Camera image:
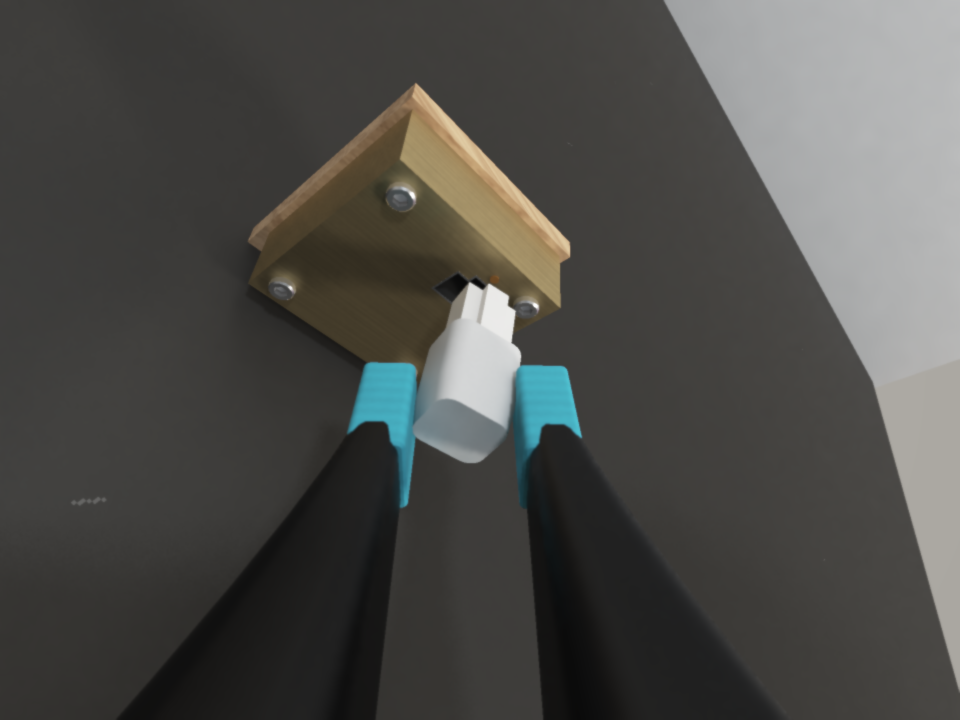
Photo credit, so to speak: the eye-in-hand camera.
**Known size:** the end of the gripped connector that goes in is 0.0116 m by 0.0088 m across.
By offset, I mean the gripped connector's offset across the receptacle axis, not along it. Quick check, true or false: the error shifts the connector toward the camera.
True

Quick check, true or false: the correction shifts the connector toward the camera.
False

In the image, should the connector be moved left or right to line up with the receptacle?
Left

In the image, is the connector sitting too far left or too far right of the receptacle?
Right

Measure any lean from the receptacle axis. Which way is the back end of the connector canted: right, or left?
It's canted left.

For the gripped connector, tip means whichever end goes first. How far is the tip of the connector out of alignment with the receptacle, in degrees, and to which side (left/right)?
4 degrees, right

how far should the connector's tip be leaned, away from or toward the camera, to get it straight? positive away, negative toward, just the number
-8°

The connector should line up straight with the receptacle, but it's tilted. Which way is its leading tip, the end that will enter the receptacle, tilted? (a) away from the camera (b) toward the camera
a

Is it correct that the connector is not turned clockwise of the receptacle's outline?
Yes
